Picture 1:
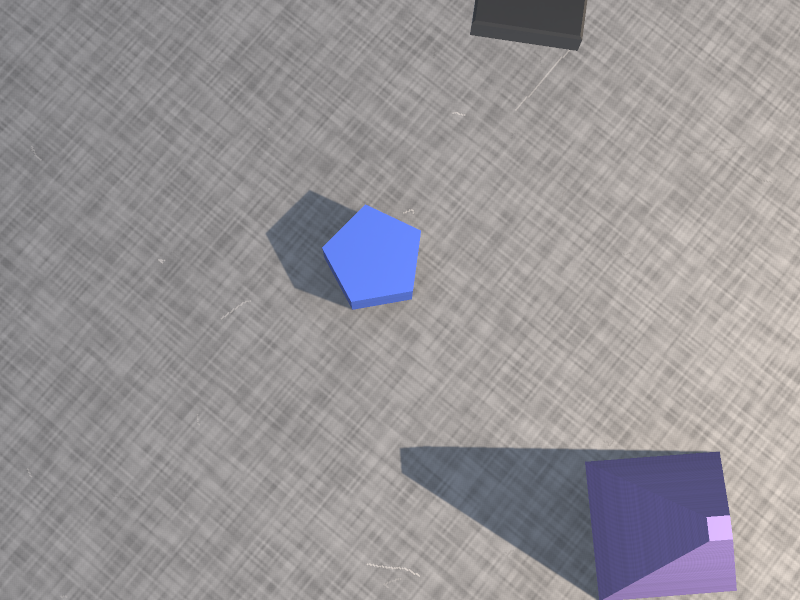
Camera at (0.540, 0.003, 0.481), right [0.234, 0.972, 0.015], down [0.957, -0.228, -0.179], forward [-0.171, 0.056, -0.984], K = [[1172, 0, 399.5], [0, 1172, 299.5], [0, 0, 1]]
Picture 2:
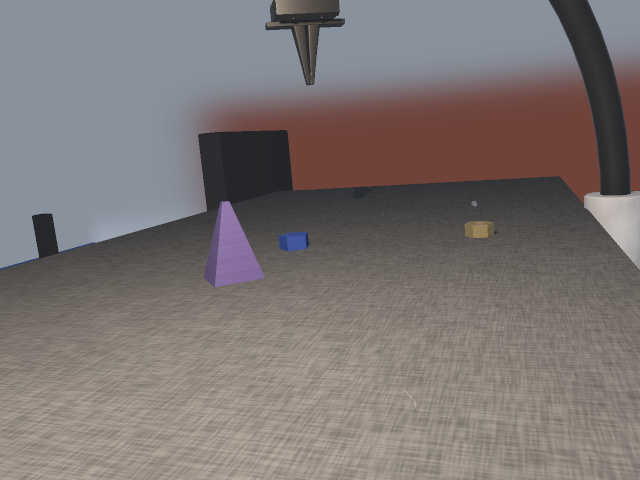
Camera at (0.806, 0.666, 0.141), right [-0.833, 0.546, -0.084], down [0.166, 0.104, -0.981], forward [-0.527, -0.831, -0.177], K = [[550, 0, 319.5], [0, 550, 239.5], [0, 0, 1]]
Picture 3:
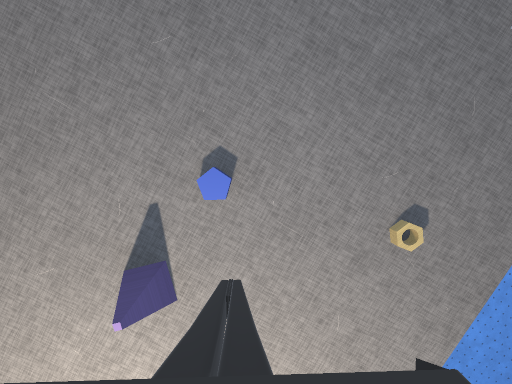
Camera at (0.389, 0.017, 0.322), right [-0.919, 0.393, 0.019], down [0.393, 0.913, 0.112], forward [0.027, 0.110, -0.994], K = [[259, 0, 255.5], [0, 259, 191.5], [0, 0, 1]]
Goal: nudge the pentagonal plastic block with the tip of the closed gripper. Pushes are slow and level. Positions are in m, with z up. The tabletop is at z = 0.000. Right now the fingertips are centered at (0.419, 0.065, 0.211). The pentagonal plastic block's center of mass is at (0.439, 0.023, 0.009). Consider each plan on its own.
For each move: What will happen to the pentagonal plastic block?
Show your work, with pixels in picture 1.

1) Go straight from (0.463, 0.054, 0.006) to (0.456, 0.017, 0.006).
Center of mass: (374, 259)
Path: (459, 299) to (369, 304)
Looking along the push, its line passes 0.018 m left of the center of mass.
Pushing on the left turns it clockwise.
Answer: It slides, and turns clockwise by about 40° (seen from above).

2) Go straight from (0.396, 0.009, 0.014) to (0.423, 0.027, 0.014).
Center of mass: (374, 259)
Path: (316, 165) to (373, 218)
Looking along the push, its line passes 0.012 m left of the center of mass.
Pushing on the left turns it clockwise.
Answer: It slides, and turns clockwise by about 20° (seen from above).

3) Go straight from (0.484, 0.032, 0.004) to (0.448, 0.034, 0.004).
Center of mass: (374, 259)
Path: (421, 362) to (405, 276)
Looking along the push, its line passes 0.011 m right of the center of mass.
Pushing on the right turns it counterclockwise.
Answer: It slides, and turns counterclockwise by about 25° (seen from above).

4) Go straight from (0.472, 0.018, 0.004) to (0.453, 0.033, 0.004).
Center of mass: (374, 259)
Path: (379, 341) to (404, 289)
Looking along the push, its line passes 0.016 m right of the center of mass.
Pushing on the right turns it counterclockwise.
Answer: It slides, and turns counterclockwise by about 25° (seen from above).

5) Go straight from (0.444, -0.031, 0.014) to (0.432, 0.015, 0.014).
Center of mass: (374, 259)
Path: (247, 300) to (351, 246)
Looking along the push, its line passes 0.009 m left of the center of mass.
Pushing on the left turns it clockwise.
Answer: It slides, and turns clockwise by about 25° (seen from above).

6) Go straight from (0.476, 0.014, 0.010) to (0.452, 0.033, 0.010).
Center of mass: (374, 259)
Path: (371, 350) to (404, 283)
Looking along the push, its line passes 0.015 m right of the center of mass.
Pushing on the right turns it counterclockwise.
Answer: It slides, and turns counterclockwise by about 25° (seen from above).
